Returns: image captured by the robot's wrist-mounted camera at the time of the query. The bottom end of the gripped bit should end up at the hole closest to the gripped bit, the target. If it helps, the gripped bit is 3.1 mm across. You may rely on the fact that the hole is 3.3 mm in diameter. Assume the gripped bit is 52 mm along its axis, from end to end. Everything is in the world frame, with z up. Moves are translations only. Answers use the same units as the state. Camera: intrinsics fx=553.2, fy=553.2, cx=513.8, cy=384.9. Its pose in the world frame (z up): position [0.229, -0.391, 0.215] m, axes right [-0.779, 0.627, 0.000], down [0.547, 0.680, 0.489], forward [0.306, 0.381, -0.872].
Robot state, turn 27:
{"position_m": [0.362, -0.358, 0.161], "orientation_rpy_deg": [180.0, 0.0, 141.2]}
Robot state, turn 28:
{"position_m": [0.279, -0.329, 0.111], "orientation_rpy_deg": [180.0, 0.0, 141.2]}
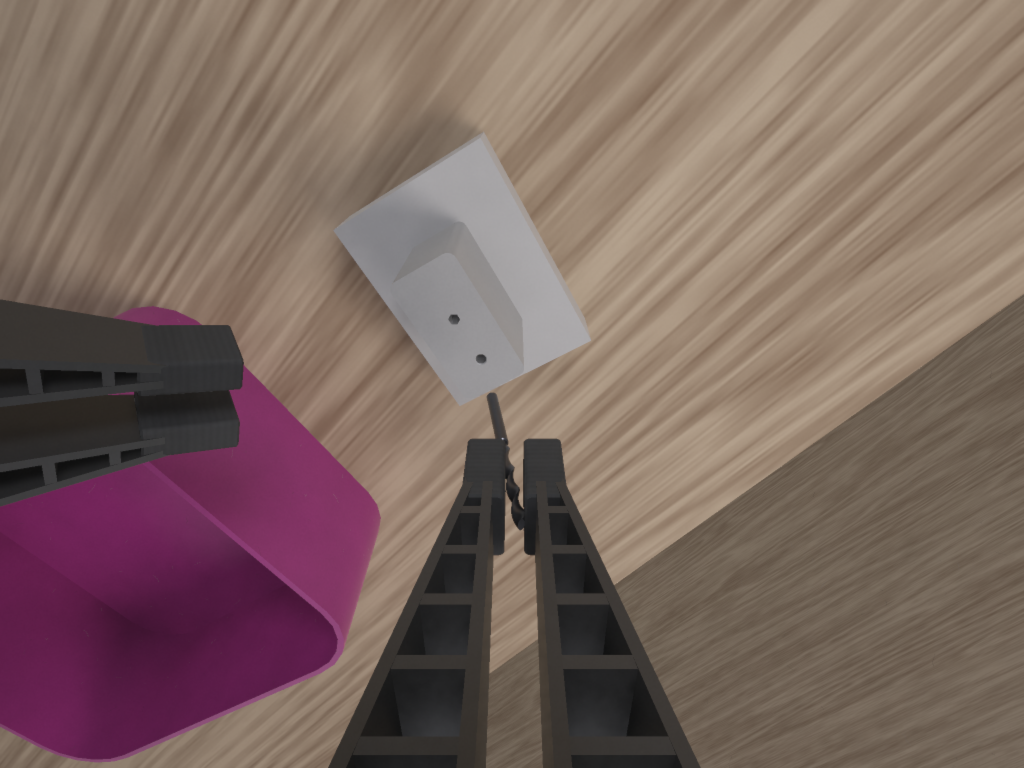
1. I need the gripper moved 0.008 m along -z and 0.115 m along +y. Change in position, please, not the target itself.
[0.000, 0.115, -0.008]
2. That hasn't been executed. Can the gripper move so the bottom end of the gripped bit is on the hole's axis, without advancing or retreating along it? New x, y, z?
[0.280, -0.334, 0.111]
